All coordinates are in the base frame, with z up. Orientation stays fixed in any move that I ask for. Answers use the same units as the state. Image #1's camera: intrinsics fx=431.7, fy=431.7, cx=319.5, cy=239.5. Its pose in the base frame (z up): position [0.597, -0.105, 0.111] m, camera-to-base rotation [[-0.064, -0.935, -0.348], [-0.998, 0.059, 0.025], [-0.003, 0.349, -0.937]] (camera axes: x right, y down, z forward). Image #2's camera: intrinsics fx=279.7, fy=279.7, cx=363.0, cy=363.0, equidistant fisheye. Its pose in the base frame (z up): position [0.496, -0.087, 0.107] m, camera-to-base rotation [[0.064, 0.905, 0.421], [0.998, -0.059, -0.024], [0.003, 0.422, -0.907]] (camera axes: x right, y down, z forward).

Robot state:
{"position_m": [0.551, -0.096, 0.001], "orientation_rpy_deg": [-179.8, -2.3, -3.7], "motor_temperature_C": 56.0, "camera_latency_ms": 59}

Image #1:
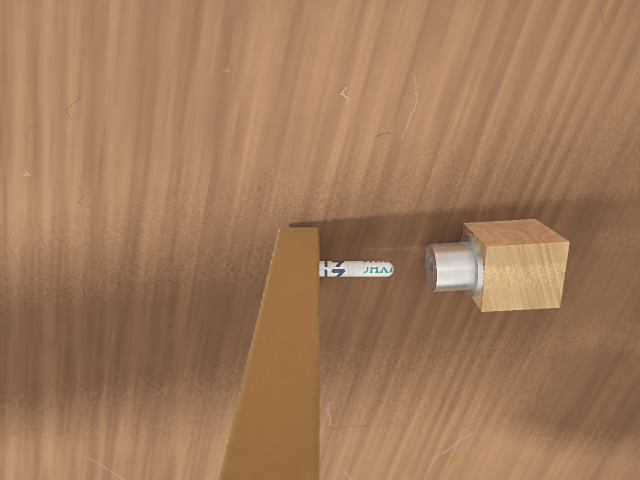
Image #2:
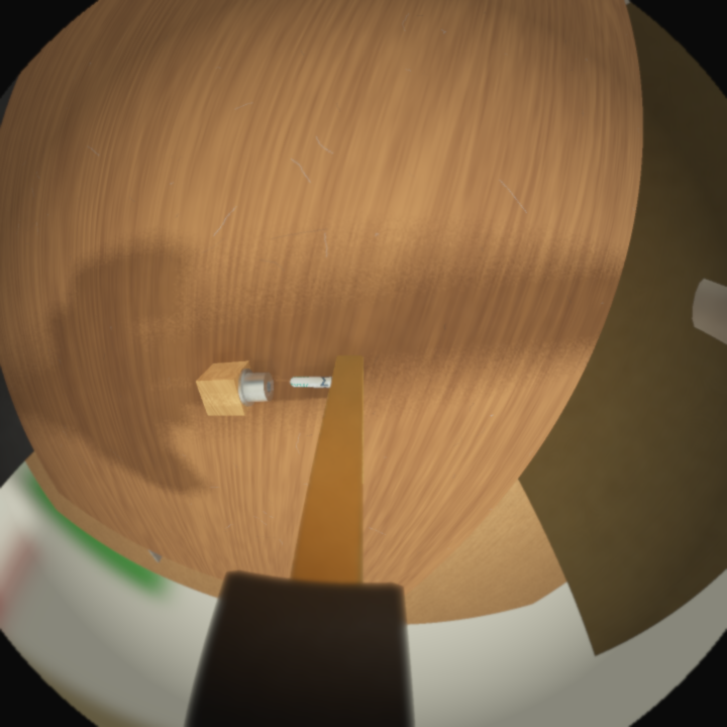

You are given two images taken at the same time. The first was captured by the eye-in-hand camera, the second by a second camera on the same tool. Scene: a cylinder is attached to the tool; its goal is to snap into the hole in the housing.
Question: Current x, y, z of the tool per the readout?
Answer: [0.551, -0.096, 0.001]
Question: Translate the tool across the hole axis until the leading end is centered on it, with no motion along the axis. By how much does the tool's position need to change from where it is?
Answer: [0.001, 0.000, 0.002]
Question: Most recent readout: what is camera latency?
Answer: 59 ms
